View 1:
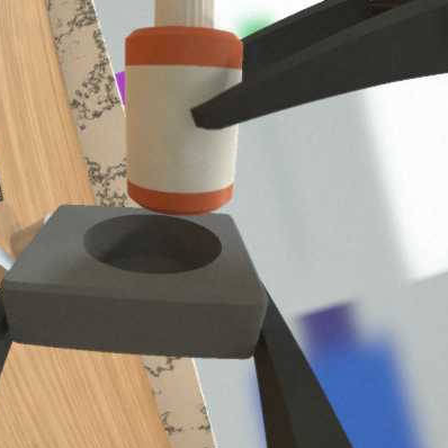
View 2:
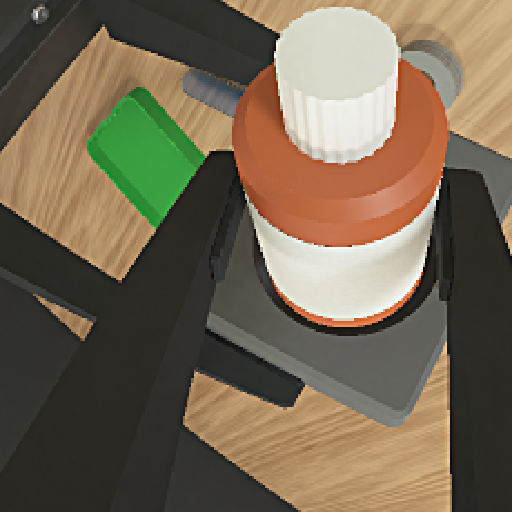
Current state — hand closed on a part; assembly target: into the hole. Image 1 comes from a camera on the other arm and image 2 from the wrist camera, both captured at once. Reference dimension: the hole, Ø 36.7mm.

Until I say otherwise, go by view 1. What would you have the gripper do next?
Swing the part's rear end 2.7° right and 2.9° away from the camera, pivoting on its leading end. Move the part 0.0062 m left. Then guide it straight in.
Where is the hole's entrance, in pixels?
[152, 238]
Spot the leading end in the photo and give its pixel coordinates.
[179, 198]
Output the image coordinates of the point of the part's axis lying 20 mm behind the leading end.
[181, 121]
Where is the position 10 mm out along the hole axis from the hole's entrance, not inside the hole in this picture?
[154, 202]
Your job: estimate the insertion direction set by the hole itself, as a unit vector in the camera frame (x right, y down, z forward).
[-0.06, 0.87, 0.49]
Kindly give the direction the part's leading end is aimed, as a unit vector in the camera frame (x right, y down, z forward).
[-0.01, 0.84, 0.54]
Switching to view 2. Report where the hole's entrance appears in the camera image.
[348, 242]
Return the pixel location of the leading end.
[345, 257]
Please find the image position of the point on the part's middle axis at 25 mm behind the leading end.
[342, 185]
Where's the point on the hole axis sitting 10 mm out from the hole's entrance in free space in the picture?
[348, 222]
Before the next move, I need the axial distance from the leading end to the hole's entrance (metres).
0.0108
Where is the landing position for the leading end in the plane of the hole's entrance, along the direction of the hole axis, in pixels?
[346, 276]
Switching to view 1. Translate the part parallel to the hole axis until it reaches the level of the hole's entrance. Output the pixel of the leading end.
[176, 235]
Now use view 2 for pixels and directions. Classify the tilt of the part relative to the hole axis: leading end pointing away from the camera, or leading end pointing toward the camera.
Toward
